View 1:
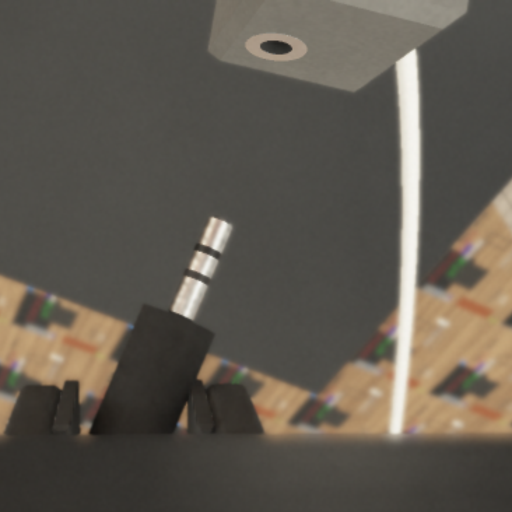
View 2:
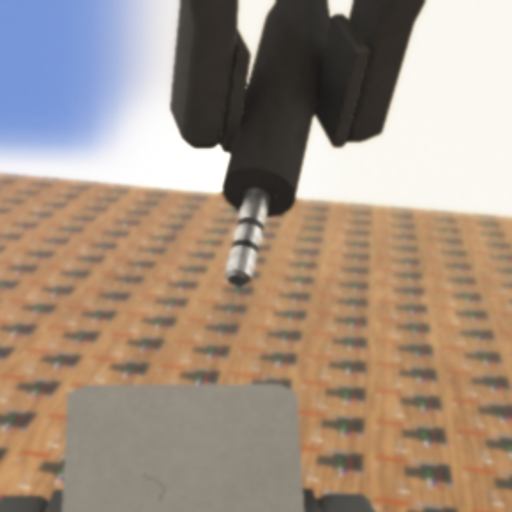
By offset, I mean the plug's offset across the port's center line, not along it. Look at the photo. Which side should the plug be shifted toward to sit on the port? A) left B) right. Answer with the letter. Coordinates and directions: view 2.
A

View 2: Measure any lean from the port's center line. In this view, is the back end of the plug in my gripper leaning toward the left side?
No

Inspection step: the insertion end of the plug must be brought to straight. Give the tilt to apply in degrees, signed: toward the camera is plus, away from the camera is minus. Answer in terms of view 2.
-3°

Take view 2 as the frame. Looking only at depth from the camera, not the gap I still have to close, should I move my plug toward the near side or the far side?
Toward the near side.

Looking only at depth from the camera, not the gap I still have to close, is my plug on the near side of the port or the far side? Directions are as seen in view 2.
It's on the far side.

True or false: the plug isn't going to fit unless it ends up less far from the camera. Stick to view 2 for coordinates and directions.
True
